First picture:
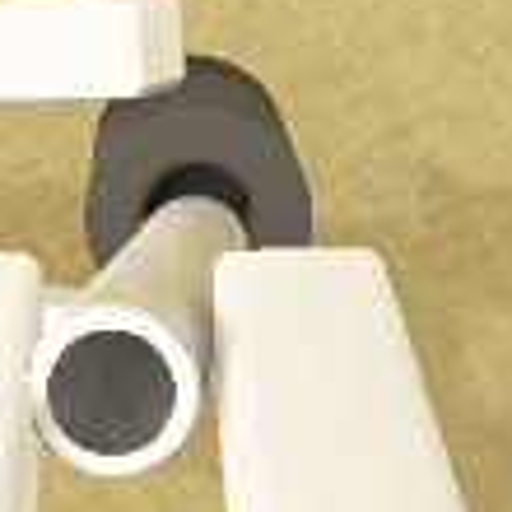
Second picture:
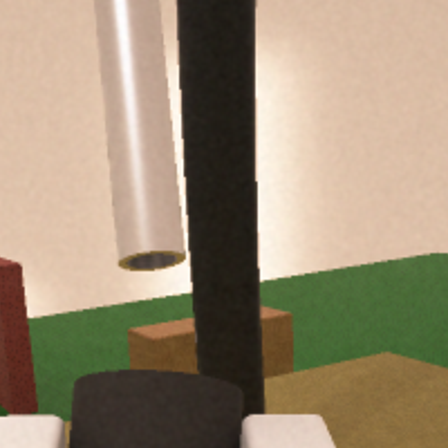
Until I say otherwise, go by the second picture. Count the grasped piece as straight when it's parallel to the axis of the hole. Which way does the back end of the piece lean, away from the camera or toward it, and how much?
Toward the camera, 4.7 degrees.
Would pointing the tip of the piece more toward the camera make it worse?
No
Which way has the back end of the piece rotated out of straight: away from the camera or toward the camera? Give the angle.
Toward the camera, 4.7°
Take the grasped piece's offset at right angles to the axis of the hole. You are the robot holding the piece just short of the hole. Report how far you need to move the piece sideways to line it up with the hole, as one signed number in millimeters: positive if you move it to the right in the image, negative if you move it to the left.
+2 mm
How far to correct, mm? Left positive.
-2 mm
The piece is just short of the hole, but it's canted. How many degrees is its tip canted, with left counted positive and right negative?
-8.8°
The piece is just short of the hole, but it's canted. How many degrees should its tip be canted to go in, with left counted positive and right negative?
+8.8°
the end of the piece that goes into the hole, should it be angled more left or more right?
left
